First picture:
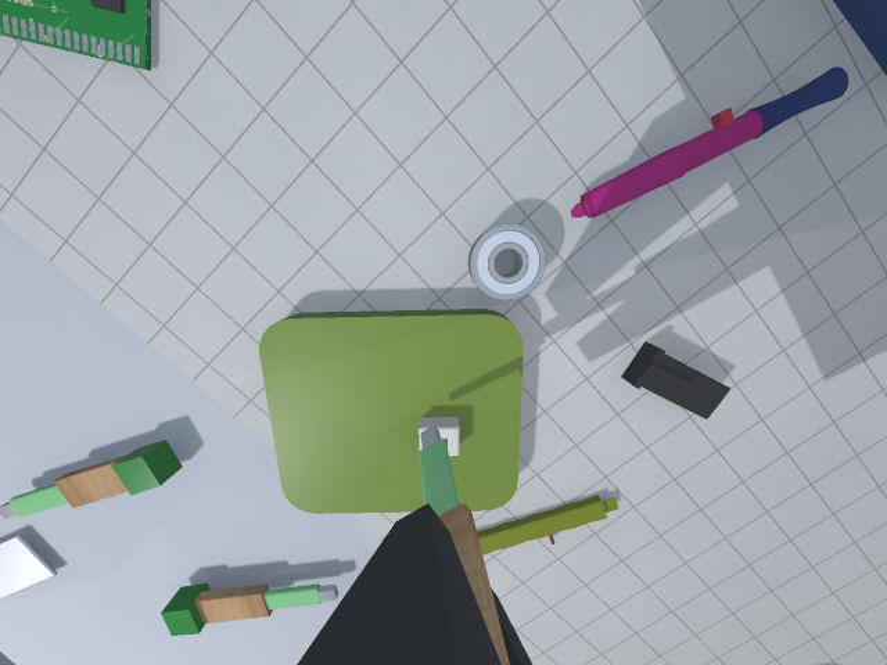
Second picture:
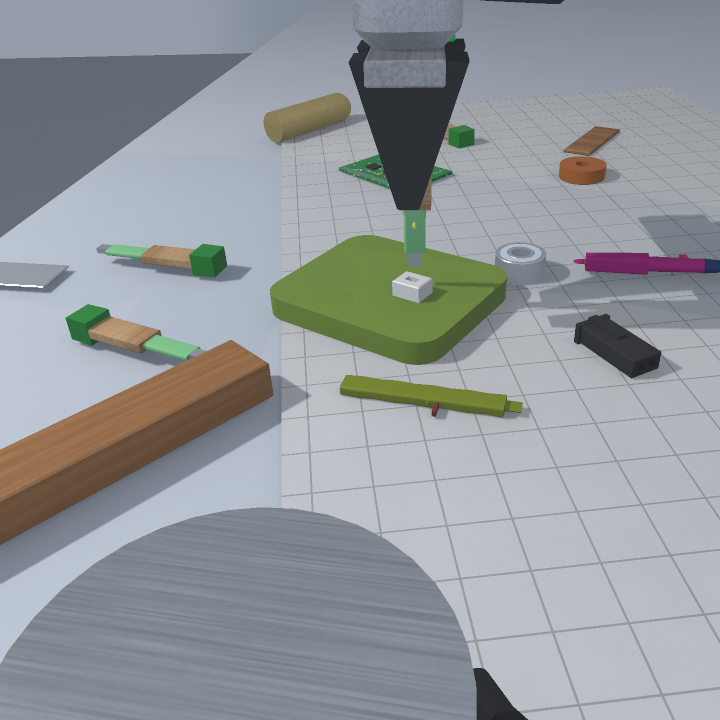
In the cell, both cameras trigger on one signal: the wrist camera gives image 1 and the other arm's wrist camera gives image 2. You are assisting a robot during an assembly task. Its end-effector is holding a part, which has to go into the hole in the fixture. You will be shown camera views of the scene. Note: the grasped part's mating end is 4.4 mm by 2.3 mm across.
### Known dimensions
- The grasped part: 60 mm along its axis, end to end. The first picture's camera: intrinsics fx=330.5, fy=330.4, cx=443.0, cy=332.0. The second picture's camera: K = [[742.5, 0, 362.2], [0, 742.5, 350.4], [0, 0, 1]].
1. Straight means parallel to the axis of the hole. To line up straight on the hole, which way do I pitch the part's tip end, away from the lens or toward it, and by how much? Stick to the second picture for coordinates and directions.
Toward the lens, 15°

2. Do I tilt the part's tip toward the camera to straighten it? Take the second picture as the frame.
Yes.

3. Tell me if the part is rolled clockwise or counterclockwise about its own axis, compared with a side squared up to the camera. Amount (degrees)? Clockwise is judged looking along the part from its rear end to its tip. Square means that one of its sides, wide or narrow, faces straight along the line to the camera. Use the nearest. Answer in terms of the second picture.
Unclear from this view: probably between 24° clockwise and 14° counterclockwise. A closer look or another angle would help.

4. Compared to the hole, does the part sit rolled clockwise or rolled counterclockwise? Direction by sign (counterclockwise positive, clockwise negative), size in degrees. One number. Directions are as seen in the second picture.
31

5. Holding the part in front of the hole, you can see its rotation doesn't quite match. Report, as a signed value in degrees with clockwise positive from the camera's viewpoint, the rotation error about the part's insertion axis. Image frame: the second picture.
-31 degrees

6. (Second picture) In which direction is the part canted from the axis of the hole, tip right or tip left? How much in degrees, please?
Left, 1°

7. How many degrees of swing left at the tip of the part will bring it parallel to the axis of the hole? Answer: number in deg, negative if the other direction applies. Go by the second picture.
-1

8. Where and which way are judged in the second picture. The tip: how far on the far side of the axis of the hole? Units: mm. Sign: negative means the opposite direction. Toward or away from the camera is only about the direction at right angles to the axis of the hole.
5.9

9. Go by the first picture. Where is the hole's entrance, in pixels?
(439, 442)

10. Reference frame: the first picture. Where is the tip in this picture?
(429, 431)

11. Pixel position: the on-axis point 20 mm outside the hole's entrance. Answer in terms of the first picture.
(438, 494)

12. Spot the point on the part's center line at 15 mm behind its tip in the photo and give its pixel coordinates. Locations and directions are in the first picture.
(437, 477)

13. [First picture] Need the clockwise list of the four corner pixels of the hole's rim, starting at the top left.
(430, 438), (447, 438), (448, 447), (430, 447)

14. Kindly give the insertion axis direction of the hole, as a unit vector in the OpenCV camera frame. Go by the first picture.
[0.00, -0.25, 0.97]

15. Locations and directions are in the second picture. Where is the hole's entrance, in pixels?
(412, 279)

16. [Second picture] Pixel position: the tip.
(414, 263)

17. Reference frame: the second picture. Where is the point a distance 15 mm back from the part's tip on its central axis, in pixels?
(414, 230)

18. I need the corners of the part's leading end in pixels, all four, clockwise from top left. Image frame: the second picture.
(409, 262), (420, 262), (420, 265), (409, 265)

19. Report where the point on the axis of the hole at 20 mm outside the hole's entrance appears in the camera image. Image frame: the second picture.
(411, 227)

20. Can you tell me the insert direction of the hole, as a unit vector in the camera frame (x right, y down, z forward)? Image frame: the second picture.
[0.05, 0.84, 0.54]

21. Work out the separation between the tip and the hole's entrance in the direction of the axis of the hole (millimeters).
3.0 mm

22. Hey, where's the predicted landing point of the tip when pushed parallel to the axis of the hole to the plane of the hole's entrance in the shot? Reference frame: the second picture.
(415, 271)

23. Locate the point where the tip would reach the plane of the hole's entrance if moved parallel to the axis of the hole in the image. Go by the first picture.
(430, 425)

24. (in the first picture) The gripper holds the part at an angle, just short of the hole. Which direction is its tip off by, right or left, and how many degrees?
Left, 9 degrees
